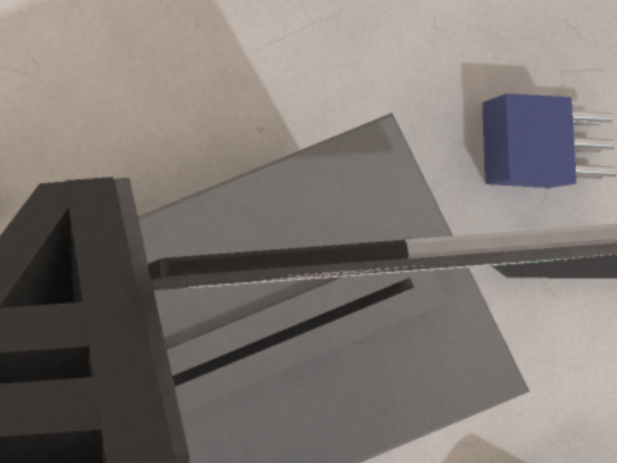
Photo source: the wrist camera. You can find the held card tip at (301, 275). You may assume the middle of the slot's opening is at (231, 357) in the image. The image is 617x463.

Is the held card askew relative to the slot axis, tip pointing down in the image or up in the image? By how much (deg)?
Down, 2 degrees

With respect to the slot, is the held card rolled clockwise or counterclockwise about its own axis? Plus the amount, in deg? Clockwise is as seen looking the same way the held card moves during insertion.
Clockwise, 17 degrees

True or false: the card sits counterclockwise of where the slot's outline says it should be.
False.

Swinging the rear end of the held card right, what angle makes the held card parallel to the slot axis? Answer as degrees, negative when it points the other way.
-1

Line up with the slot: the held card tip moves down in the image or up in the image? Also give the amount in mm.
Down, 11.1 mm
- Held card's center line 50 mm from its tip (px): (450, 257)
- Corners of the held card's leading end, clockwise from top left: (93, 287), (510, 256), (511, 263), (94, 295)
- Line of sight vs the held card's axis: 13 degrees
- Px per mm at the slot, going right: 7.3

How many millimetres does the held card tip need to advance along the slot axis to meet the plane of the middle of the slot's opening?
Unclear from nearly end-on: roughly 13 to 31 mm. A side view would help.
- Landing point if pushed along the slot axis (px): (269, 274)
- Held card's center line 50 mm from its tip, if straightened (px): (445, 281)
